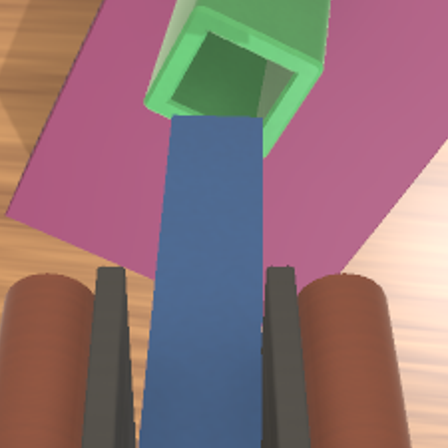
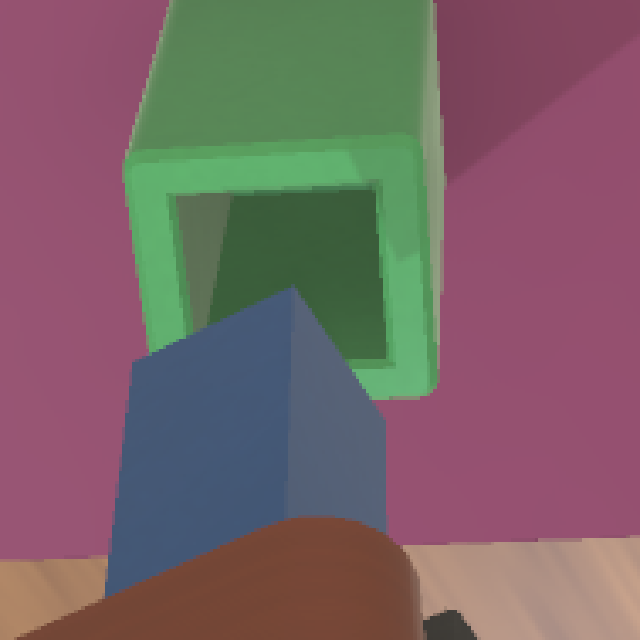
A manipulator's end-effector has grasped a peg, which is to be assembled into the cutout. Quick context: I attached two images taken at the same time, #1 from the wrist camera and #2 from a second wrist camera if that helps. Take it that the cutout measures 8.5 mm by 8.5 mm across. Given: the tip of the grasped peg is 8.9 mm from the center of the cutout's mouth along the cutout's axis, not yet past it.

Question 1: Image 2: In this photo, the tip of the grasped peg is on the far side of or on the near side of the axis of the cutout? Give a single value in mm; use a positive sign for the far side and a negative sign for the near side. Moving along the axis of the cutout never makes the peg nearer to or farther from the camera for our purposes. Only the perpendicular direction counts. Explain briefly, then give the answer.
Image 2: tip at (259, 390), cutout at (283, 281)
Image 1: tip at (216, 151), cutout at (230, 87)
Let g be the gap along the axis, d the offset away from image 2's camera, and s the offset to the right in image 2
s ≈ -0.3 mm
In image 2 it looks 4.4 mm out along the axis: 0.48 g + 0.88 d = 4.4
In image 1 it looks 0.0 mm across the axis (right is positive): 0.88 d + 0.47 s = 0.0
Solving: g = 8.9 mm, d = 0.2 mm
=> 0.2
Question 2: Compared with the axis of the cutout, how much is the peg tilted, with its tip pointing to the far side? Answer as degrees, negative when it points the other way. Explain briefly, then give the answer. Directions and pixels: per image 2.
If it were straight, the peg would be seen about 31° from end-on
It's seen about 37° from end-on
Its rear end leans 37 - 31 = 6° to the far side, so its tip points to the near side
=> -6
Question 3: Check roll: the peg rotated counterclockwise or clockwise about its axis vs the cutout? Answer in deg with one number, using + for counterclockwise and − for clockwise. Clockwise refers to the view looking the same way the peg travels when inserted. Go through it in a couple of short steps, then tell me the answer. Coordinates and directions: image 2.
Across its tip, its midline runs from (181, 426) to (340, 353)
Matched to the cutout, that would run from (168, 397) to (351, 384)
So it's rolled about 24° counterclockwise
=> 24
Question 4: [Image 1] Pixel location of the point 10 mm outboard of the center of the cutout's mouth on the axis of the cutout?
(215, 156)
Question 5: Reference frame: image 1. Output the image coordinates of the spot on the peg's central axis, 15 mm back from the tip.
(210, 278)
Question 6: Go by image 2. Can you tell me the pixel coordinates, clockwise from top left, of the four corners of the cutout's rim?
(174, 198), (374, 186), (387, 361), (197, 370)
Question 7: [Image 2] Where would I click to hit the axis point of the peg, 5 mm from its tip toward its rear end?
(255, 468)
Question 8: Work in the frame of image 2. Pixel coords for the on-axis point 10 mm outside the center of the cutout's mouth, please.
(265, 401)
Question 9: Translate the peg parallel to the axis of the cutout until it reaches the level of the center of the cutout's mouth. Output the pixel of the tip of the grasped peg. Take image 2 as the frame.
(275, 284)
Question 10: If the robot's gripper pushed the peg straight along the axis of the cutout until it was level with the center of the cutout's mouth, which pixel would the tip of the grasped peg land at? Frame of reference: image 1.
(230, 91)
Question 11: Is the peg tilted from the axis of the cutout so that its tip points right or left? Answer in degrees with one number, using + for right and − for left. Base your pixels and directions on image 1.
-6
